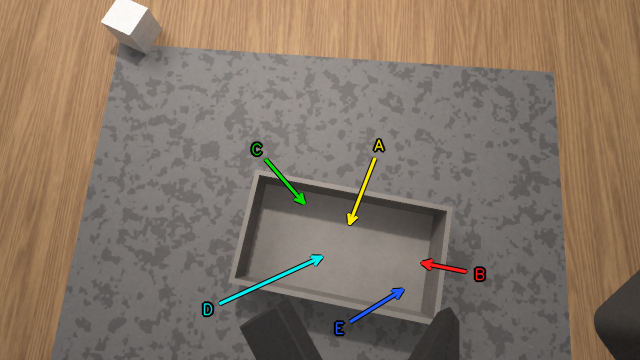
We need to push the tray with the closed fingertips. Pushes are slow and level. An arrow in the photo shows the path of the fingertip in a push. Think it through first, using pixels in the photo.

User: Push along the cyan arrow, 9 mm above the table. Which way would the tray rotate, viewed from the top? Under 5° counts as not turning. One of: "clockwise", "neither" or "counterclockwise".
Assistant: Center of mass: (341, 245)
Path: (220, 303) to (321, 257)
Looking along the push, its line passes 2 mm right of the center of mass.
The fingertip meets that side 55° from head-on, so it slides along it, and the force ends up left of the center of mass.
That turns it clockwise.
Answer: clockwise
